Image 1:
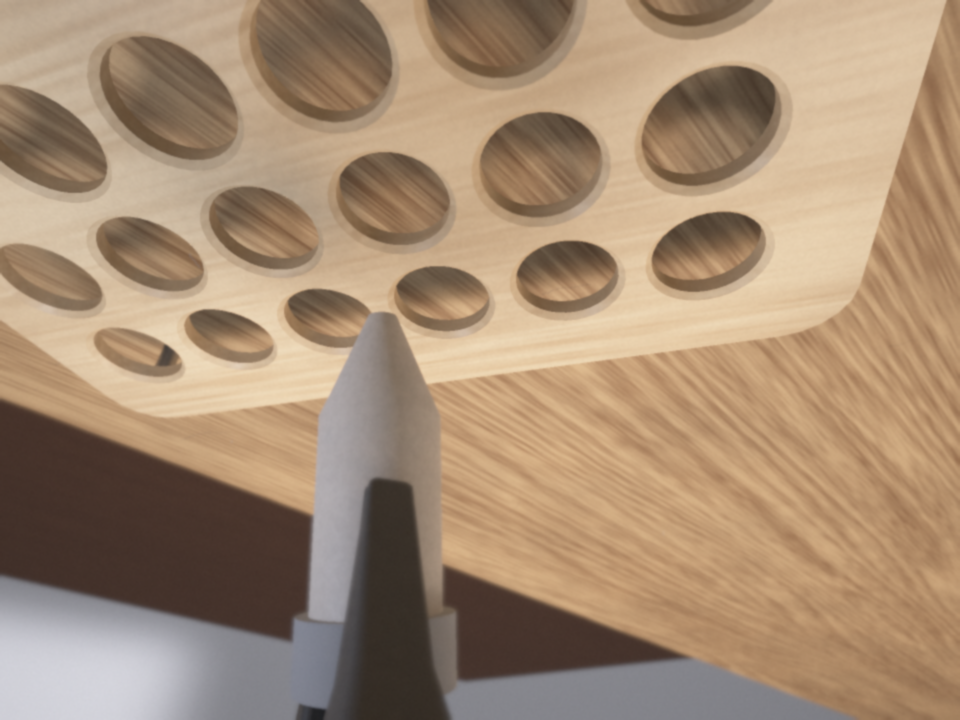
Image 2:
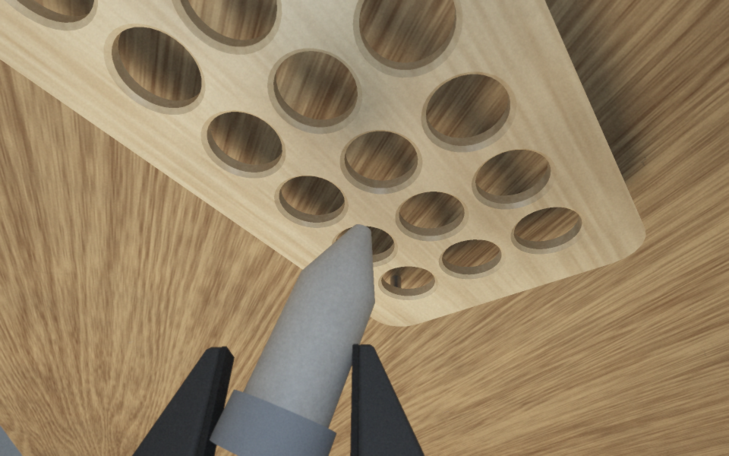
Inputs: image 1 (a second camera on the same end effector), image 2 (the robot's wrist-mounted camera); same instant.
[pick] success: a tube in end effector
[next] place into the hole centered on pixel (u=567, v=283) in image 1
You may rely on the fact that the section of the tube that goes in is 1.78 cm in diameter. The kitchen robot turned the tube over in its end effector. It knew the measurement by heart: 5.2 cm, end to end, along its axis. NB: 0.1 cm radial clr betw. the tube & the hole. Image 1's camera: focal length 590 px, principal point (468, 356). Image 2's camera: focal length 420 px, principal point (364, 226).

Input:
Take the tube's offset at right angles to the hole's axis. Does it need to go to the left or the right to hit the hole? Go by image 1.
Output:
right
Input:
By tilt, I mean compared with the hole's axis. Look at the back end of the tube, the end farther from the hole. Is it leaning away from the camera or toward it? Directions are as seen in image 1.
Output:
Away
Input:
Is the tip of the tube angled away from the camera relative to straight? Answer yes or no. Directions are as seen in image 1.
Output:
no
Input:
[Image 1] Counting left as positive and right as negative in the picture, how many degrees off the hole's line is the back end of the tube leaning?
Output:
-4°
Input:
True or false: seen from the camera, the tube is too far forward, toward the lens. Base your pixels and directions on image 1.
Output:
True
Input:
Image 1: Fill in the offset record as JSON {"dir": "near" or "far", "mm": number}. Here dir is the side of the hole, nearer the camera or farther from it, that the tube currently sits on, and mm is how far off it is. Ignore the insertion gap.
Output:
{"dir": "near", "mm": 13}
